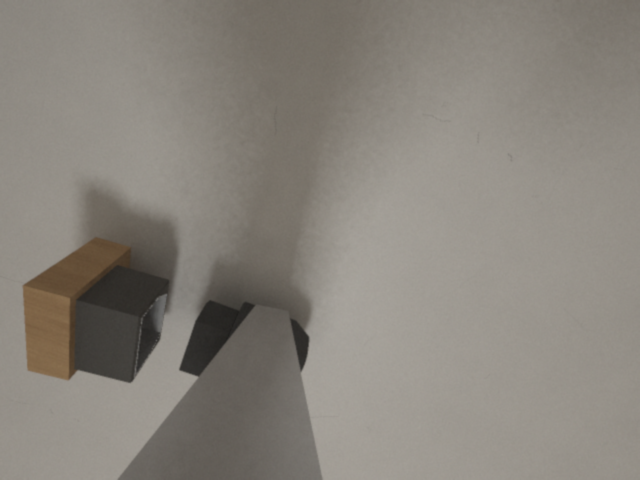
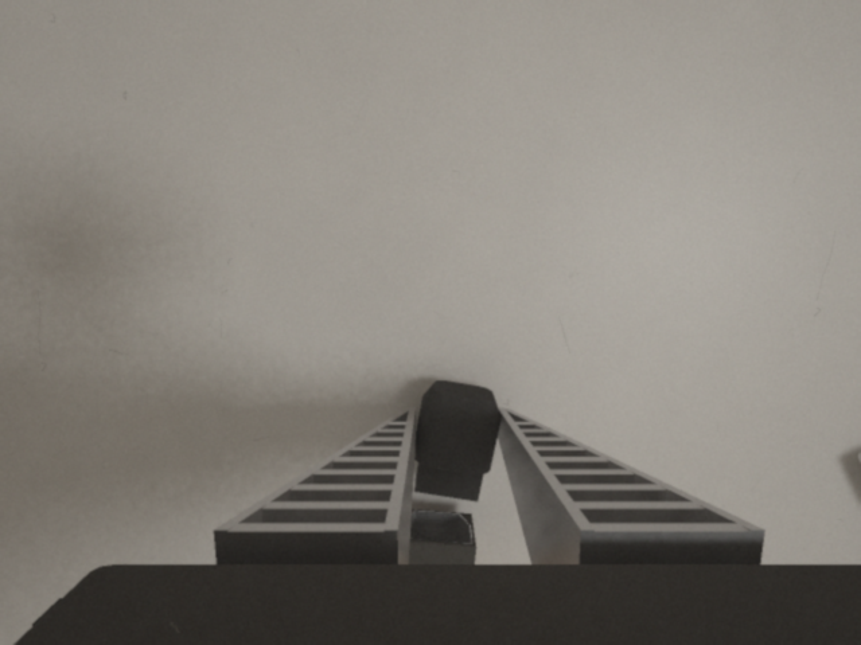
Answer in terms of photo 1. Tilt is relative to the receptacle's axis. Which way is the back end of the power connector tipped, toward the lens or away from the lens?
Away from the lens
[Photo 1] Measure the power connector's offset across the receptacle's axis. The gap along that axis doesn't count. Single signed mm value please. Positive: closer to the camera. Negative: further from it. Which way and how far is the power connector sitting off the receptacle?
-6.1
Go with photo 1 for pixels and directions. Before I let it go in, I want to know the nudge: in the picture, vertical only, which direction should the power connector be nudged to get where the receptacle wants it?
Down
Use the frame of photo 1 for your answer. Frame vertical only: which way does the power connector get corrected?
Toward the bottom
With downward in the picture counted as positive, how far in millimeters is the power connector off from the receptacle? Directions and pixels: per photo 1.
-3.2 mm
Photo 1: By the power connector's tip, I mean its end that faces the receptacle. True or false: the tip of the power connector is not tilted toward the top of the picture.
False
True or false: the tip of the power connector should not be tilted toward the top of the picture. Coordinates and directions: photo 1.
True
